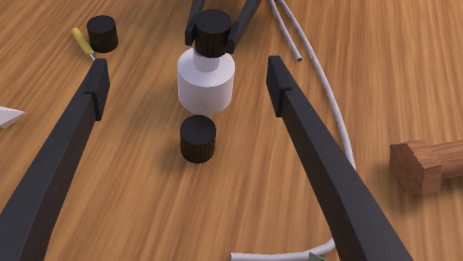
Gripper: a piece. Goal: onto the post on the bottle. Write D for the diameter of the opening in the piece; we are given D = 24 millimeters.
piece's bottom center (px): (211, 45)
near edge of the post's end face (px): (206, 57)
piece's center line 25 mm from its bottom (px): (213, 23)
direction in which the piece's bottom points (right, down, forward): [-0.01, 0.68, 0.73]
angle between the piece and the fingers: 94.4°
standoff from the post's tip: 4.4 mm
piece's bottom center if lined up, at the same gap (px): (207, 44)
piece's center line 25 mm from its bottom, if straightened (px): (213, 22)
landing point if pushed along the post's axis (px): (211, 49)
